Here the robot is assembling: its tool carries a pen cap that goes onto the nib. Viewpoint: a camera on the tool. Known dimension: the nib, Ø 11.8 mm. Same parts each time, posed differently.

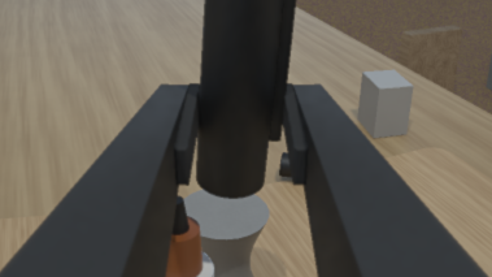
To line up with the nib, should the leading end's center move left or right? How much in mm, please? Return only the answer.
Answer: 12.2 mm left
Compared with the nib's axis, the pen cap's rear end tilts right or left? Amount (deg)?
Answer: 2.4 degrees right
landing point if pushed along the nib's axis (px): [229, 189]
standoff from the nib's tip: 2.9 mm

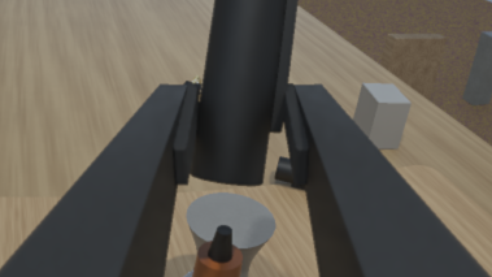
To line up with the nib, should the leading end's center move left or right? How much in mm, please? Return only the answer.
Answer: 1.6 mm right
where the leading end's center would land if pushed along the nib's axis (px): [217, 232]
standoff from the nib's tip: 14.9 mm

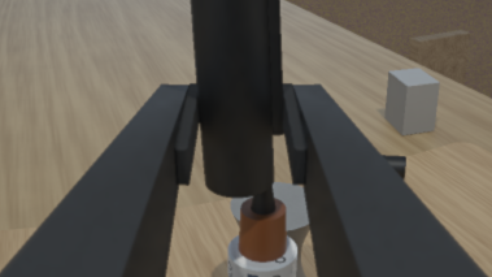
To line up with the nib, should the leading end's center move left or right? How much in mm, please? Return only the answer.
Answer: 5.4 mm right
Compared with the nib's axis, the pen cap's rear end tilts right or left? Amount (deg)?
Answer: 3.0 degrees left
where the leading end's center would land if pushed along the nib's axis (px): [239, 183]
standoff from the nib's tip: 0.6 mm

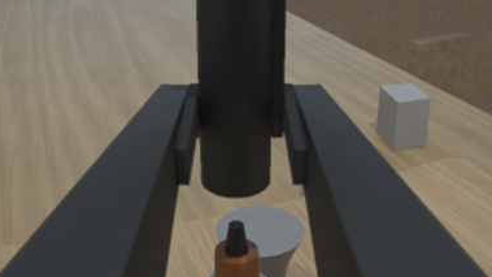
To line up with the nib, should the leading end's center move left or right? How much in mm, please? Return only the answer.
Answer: 0.0 mm
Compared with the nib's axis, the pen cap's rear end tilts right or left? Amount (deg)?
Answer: 0.0 degrees
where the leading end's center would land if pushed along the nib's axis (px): [236, 224]
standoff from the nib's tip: 12.3 mm

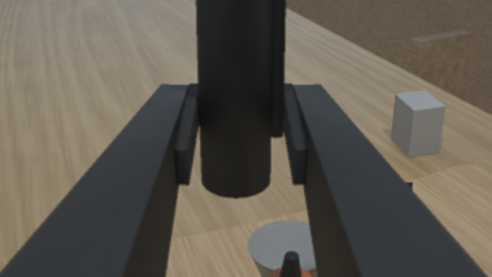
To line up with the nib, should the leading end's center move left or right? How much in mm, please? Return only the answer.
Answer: 13.4 mm right
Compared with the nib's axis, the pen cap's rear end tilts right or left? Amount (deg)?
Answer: 0.2 degrees left
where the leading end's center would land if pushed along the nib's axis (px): [236, 256]
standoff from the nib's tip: 22.6 mm

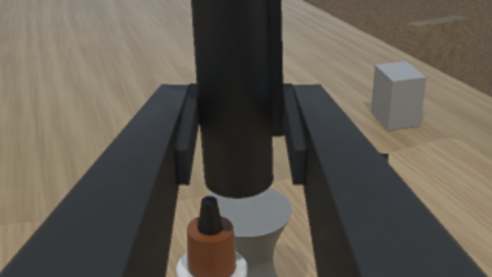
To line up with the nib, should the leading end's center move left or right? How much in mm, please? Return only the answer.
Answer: 6.7 mm left
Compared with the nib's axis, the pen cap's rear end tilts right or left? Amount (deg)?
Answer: 2.3 degrees left
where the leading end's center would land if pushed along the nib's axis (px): [239, 189]
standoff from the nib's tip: 2.7 mm

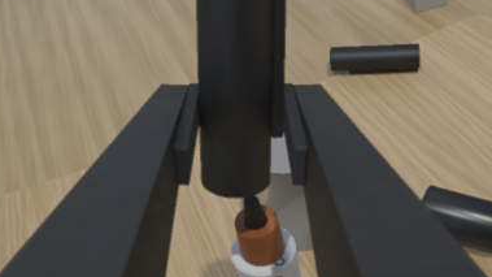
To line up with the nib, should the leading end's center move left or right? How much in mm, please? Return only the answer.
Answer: 2.2 mm right
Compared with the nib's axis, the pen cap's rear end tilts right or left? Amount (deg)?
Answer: 11.6 degrees right
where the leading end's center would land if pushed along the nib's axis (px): [241, 200]
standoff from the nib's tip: 7.1 mm

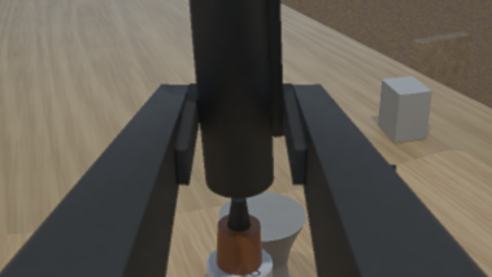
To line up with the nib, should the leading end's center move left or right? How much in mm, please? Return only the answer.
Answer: 0.3 mm left
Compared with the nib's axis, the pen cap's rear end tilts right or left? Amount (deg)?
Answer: 3.0 degrees left
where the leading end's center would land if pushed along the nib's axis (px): [240, 208]
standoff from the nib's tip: 8.0 mm
